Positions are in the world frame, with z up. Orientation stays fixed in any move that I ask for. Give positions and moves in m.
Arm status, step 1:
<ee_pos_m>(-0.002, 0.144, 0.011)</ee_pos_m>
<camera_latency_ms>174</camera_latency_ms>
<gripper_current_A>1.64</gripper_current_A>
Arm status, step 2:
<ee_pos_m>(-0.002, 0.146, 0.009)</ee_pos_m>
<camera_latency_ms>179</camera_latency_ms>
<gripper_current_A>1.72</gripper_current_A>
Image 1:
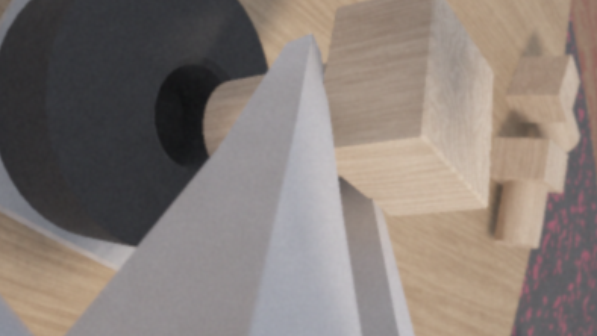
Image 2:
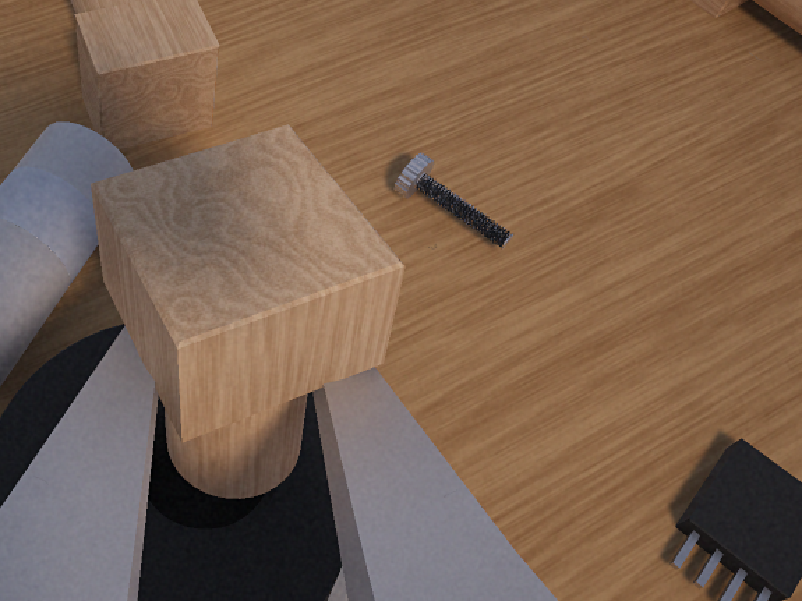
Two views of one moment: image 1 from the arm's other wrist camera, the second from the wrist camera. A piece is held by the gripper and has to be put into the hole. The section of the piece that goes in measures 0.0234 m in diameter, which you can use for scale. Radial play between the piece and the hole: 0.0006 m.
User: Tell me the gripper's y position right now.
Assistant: 0.146 m
